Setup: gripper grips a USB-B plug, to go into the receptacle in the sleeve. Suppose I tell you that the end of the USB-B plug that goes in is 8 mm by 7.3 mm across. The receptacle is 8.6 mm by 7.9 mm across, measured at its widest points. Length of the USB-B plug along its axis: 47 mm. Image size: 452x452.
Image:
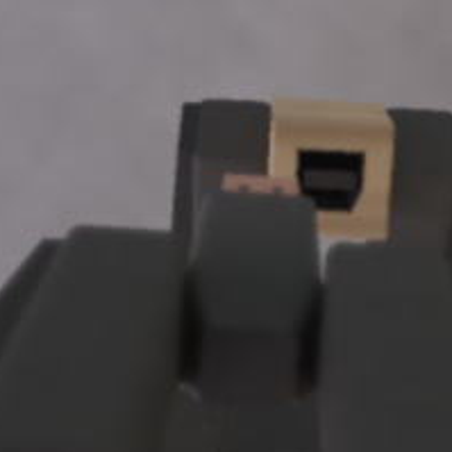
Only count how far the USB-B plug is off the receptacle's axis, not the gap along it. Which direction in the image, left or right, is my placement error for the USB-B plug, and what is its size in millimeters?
Left, 9 mm

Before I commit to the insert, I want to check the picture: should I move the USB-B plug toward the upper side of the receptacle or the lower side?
Move it toward the lower side in the picture.

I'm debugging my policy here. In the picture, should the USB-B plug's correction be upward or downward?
Downward

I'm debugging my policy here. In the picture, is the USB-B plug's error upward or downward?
Upward

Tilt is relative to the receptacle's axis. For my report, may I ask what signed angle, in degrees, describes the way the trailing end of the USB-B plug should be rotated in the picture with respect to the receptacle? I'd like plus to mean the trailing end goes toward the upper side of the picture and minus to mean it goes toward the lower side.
+4°

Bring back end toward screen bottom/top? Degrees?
Toward screen top, 4°

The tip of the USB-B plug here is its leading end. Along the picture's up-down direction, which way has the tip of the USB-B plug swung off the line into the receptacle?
Upward
